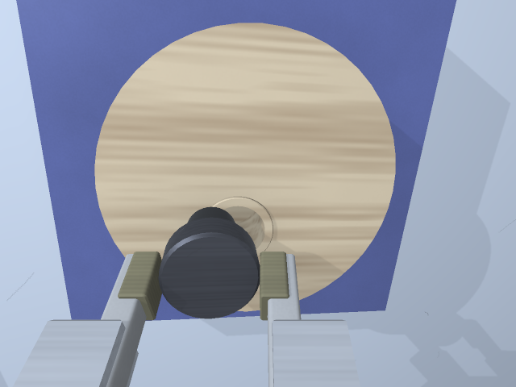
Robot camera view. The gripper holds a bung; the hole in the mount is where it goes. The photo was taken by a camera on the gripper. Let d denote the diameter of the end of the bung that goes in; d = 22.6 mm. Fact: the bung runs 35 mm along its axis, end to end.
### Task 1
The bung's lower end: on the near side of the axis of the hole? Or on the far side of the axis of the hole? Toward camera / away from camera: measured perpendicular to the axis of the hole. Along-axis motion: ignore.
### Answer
Near side
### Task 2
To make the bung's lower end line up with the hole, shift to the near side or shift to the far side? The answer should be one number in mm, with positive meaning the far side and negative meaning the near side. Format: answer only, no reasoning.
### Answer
2.1
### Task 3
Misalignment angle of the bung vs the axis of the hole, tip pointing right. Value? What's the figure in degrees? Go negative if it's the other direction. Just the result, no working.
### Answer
0
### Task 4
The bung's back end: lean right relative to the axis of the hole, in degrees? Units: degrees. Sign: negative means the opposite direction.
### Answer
0
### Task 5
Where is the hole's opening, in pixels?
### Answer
[237, 232]
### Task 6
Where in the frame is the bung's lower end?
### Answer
[211, 229]
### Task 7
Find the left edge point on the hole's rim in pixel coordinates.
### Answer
[208, 234]
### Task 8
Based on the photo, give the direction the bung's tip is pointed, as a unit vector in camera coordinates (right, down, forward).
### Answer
[-0.14, -0.35, 0.93]
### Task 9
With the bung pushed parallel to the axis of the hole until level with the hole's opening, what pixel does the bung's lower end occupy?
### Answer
[211, 229]
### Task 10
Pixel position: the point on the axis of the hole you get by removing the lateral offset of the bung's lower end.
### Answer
[237, 232]
